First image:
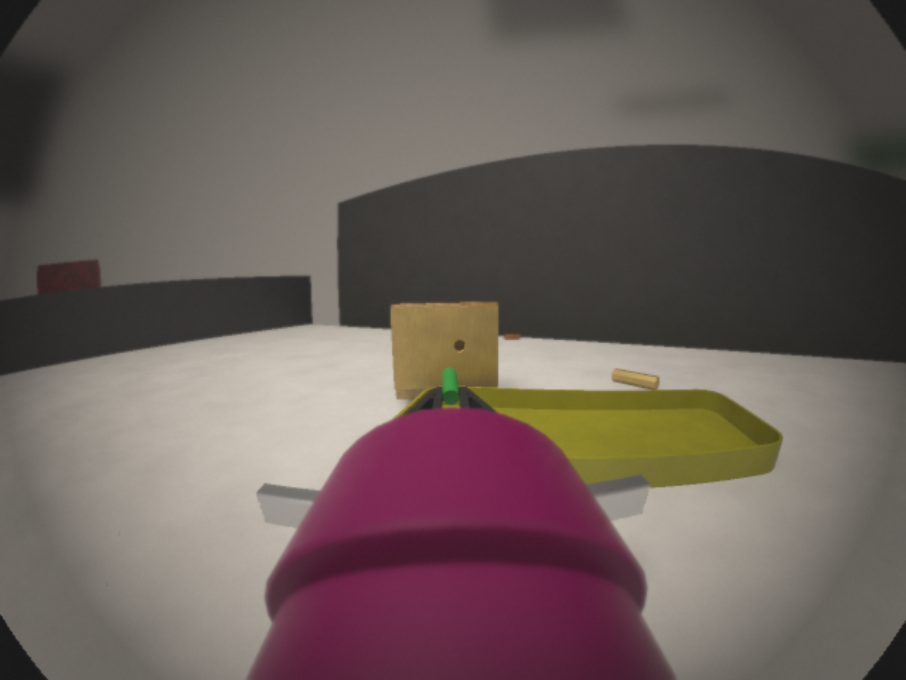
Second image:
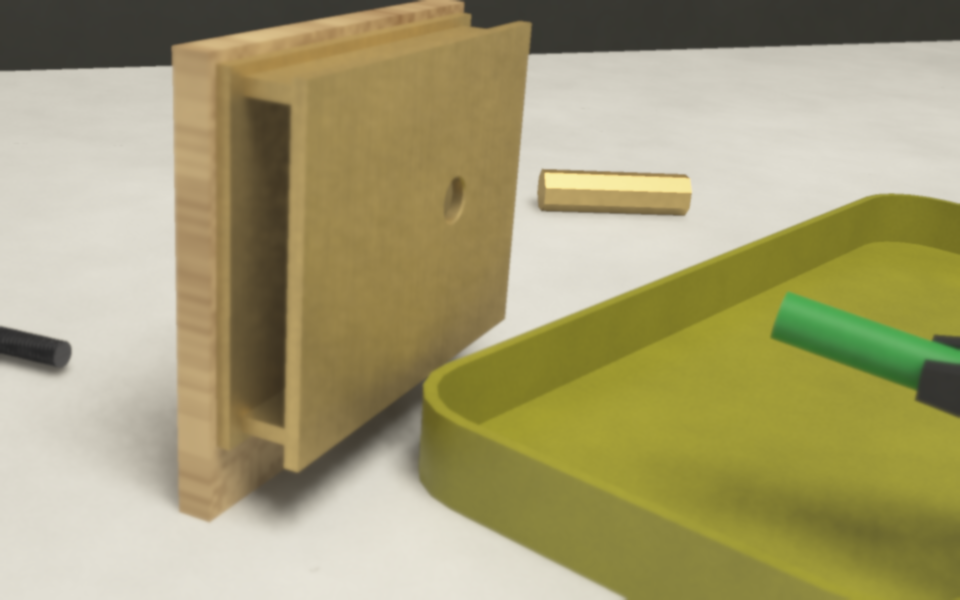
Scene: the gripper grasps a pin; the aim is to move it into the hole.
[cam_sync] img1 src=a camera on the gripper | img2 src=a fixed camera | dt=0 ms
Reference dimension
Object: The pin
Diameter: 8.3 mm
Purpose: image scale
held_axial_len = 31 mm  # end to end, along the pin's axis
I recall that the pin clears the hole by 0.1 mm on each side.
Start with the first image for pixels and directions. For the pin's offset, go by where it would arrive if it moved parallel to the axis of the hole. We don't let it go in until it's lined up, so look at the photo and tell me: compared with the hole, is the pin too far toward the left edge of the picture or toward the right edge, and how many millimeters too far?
Toward the left edge, 7.9 mm

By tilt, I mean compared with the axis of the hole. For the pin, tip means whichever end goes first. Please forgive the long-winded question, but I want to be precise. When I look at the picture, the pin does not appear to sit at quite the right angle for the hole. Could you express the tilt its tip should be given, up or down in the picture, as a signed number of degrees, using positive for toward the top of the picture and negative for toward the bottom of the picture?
-8°

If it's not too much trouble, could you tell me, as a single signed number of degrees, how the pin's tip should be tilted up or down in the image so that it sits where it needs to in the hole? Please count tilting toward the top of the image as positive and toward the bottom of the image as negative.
-8°

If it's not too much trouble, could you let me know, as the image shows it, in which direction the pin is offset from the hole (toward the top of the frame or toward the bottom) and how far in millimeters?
Toward the bottom of the frame, 5.6 mm

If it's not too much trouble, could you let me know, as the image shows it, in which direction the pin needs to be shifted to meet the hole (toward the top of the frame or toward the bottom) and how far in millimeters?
Toward the top of the frame, 5.6 mm

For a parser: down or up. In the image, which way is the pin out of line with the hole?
down
